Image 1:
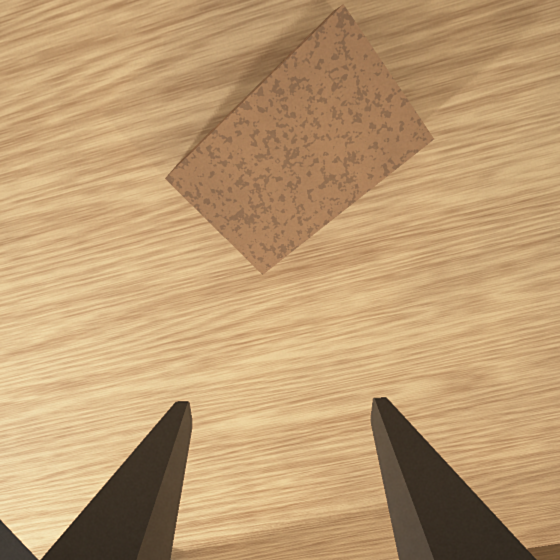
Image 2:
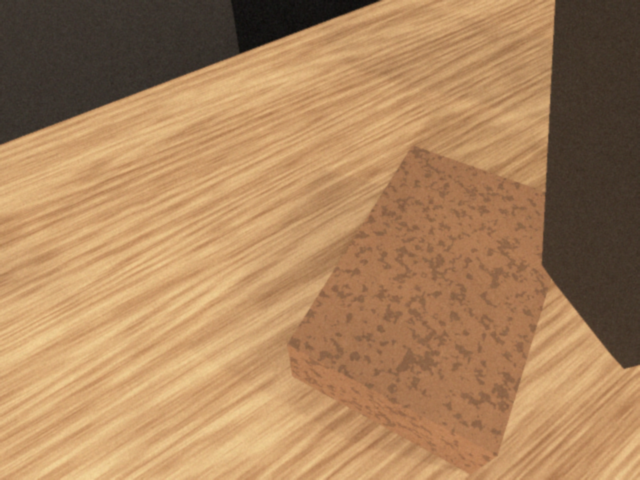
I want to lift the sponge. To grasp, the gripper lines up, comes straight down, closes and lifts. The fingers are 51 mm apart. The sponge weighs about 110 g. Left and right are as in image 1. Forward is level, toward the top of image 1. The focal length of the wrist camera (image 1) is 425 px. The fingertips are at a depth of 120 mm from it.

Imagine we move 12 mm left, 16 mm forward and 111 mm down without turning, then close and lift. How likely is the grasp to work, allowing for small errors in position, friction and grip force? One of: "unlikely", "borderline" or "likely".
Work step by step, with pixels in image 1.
Open fingertips: [201, 219] and [305, 217]
Their height above the table: 1 mm
Way in: a finger hits the sponge at [308, 229].
Answer: unlikely

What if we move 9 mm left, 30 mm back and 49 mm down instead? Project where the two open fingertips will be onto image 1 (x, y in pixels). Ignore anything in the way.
[197, 377] and [319, 375]

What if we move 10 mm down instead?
[197, 385] and [364, 382]

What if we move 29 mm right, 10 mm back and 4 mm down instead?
[294, 426] and [462, 422]

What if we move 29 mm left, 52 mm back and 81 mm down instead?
[171, 366] and [271, 364]

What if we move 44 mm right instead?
[345, 410] and [525, 406]

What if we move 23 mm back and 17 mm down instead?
[206, 422] and [354, 419]

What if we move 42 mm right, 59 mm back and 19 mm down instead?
[321, 483] and [452, 481]

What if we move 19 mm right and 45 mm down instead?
[261, 321] and [397, 319]
